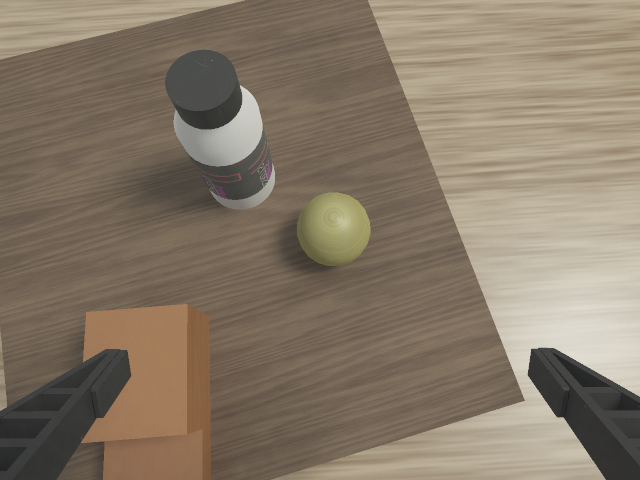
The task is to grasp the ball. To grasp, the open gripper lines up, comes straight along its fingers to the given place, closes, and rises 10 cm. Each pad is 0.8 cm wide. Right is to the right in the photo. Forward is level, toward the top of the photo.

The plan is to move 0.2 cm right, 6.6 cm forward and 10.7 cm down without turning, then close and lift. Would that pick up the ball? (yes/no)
yes

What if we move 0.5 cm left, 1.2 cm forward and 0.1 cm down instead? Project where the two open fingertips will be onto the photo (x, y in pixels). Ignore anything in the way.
(118, 314) and (501, 312)
